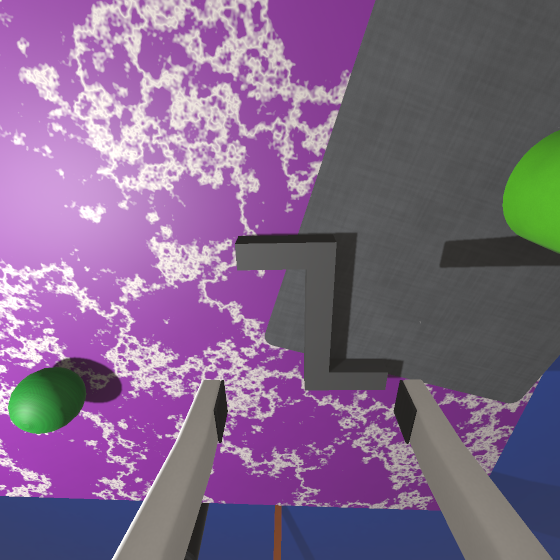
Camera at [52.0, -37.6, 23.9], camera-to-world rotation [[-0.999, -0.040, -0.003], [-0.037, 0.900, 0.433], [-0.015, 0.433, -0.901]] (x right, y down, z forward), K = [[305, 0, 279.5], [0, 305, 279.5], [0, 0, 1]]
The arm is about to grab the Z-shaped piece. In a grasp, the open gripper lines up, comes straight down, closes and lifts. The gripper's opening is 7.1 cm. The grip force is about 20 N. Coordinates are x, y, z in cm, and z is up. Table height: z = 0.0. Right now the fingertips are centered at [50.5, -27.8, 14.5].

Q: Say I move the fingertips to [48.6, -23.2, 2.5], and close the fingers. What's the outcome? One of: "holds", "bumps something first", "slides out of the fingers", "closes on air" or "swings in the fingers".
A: closes on air
